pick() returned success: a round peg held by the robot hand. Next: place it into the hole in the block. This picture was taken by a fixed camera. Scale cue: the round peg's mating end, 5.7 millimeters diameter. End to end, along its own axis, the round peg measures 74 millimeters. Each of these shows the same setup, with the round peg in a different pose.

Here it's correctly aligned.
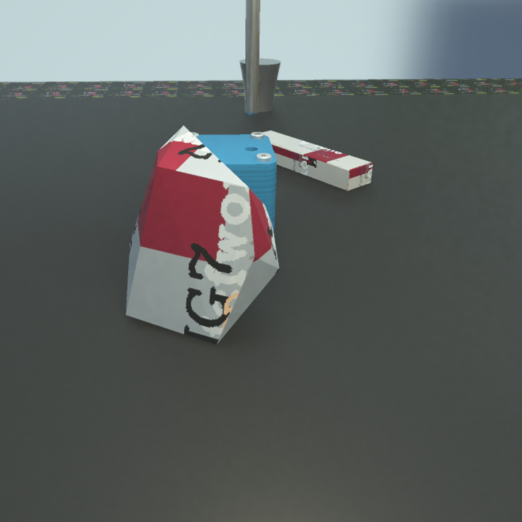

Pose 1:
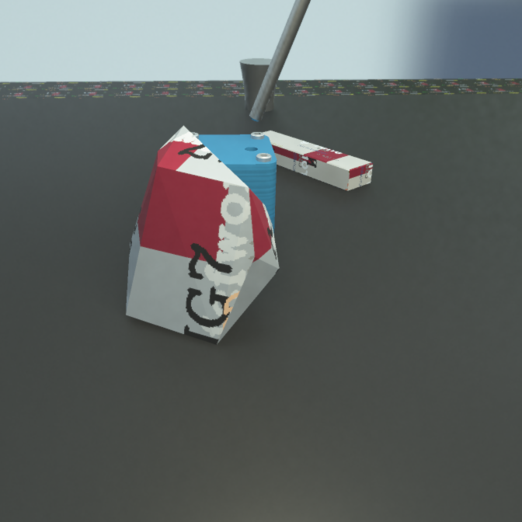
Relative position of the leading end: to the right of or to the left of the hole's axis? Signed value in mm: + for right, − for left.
1.3

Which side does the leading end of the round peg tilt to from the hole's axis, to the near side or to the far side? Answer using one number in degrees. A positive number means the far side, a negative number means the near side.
4
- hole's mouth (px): (251, 149)

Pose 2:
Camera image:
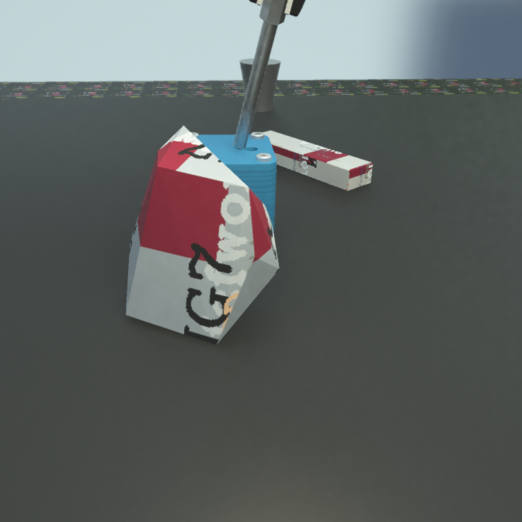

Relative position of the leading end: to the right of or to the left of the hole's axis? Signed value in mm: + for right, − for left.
-5.5

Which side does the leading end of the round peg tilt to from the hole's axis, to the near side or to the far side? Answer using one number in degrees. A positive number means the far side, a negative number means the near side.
15
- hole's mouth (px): (251, 149)

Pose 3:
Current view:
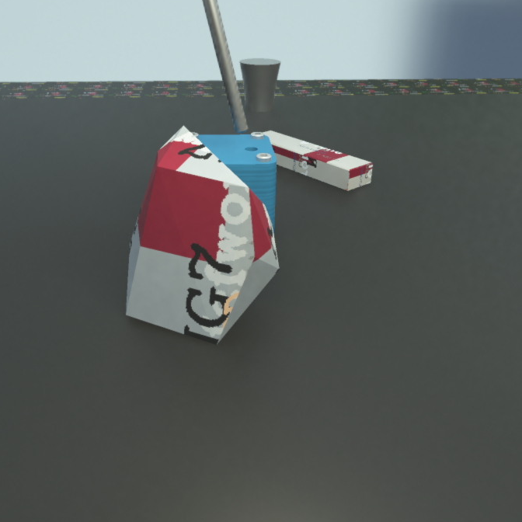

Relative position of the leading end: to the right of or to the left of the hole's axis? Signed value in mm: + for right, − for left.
-4.1

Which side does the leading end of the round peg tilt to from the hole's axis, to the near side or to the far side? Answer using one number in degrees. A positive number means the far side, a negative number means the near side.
-2
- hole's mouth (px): (251, 149)

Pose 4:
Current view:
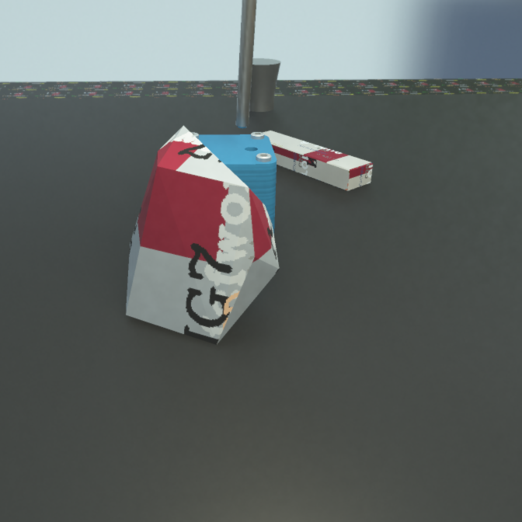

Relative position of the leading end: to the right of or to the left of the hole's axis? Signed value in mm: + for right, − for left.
-4.2

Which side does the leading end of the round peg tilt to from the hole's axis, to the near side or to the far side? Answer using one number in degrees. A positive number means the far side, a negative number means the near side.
4
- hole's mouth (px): (251, 149)

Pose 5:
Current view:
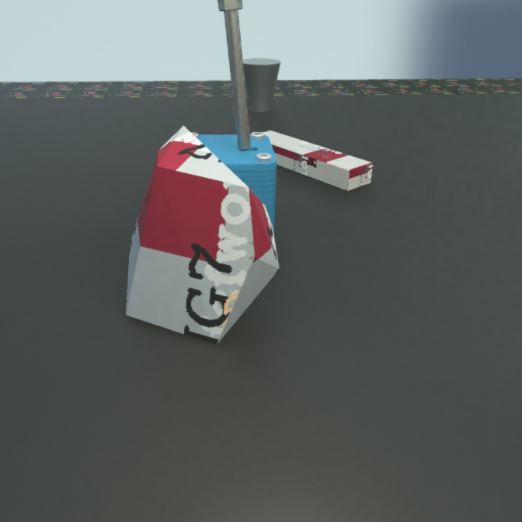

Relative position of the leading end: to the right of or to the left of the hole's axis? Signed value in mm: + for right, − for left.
-3.0

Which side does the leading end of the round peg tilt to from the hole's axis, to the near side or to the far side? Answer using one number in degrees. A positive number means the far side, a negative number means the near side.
-1
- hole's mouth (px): (251, 149)

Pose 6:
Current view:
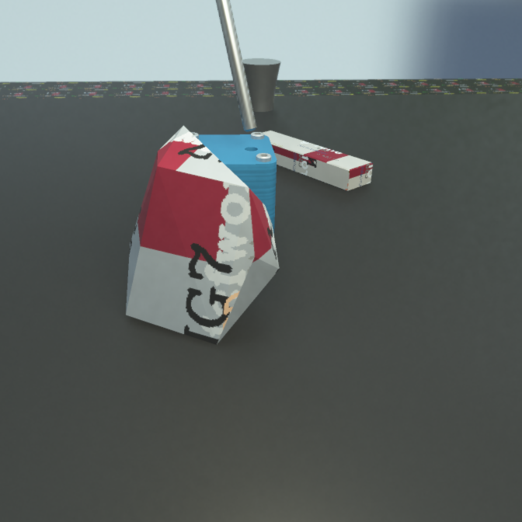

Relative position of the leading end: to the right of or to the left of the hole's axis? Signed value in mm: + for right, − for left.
-0.4

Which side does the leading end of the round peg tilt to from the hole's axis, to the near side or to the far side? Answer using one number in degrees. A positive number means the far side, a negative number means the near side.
-11
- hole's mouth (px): (251, 149)

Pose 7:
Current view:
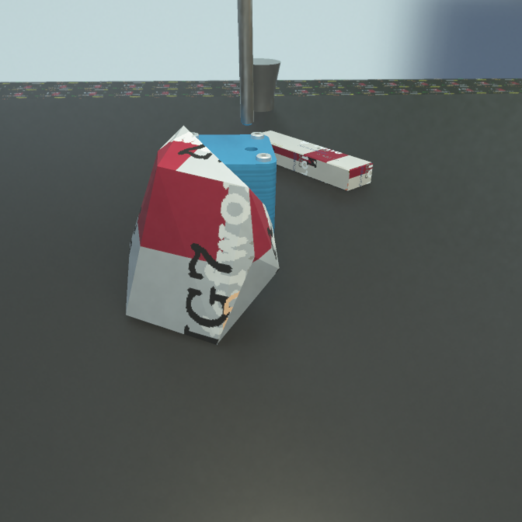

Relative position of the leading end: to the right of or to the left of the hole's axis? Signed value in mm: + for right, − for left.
-1.8

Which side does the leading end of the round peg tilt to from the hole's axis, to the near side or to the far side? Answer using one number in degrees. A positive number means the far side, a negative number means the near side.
7
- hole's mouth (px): (251, 149)
